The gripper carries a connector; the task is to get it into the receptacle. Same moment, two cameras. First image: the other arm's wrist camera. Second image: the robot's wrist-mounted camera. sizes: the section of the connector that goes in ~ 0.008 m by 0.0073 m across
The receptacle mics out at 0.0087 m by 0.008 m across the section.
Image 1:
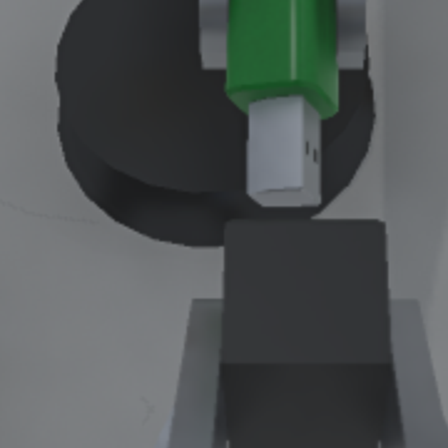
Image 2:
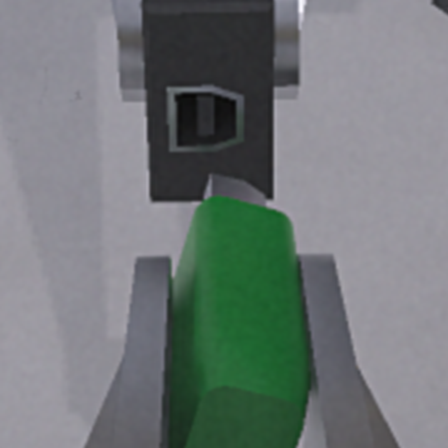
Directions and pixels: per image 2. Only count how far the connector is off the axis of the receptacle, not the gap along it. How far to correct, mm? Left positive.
3 mm
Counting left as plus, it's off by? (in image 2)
-3 mm
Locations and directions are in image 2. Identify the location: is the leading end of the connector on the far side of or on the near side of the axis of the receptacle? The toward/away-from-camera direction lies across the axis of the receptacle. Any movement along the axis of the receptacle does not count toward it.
Far side
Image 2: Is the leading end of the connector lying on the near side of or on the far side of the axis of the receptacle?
Far side
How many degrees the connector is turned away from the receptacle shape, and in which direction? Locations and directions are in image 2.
17° clockwise
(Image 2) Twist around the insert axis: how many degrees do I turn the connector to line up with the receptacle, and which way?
17°, counterclockwise
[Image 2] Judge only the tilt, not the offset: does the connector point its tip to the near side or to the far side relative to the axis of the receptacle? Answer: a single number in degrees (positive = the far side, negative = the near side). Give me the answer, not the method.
13
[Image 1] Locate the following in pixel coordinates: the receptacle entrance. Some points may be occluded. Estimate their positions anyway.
[308, 284]
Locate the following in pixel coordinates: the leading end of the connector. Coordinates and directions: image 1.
[283, 199]
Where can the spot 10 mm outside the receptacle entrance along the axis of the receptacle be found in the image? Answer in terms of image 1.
[307, 205]
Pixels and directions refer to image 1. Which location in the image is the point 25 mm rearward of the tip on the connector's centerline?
[283, 9]
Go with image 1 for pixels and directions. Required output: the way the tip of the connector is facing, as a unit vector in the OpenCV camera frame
[0.00, 0.91, -0.42]
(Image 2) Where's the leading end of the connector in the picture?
[230, 207]
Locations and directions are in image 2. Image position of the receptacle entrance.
[205, 119]
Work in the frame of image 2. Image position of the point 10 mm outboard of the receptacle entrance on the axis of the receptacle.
[206, 167]
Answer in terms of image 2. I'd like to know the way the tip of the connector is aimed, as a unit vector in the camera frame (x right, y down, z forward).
[-0.01, -0.25, 0.97]
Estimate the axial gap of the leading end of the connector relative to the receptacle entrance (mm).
13 mm
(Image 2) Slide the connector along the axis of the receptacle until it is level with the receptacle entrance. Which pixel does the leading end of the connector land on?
[228, 143]
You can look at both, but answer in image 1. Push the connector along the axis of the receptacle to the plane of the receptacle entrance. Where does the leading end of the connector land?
[282, 298]
